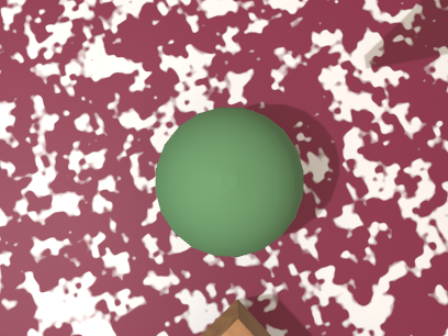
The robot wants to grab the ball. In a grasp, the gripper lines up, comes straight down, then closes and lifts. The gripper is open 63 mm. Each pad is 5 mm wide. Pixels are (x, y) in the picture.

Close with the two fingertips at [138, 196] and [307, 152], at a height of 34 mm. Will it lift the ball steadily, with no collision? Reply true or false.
true
